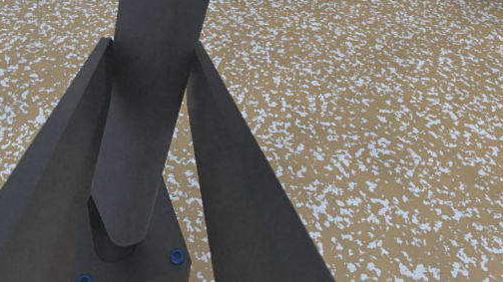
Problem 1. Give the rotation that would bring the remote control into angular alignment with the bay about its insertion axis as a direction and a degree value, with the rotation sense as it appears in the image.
clockwise 11 deg
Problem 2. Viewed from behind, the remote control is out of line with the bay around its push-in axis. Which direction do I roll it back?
Clockwise
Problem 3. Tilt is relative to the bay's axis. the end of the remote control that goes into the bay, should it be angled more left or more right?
right
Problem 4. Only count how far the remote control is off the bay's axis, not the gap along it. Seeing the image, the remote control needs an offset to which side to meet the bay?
The left
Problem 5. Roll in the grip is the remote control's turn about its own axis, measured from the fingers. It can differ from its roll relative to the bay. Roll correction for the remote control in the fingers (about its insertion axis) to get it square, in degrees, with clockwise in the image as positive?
28°
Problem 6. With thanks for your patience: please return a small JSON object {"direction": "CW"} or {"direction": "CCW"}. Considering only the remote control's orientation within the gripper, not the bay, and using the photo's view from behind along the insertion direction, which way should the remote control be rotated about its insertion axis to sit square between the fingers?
{"direction": "CW"}
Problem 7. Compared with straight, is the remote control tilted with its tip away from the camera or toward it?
It's tilted with its tip toward the camera.
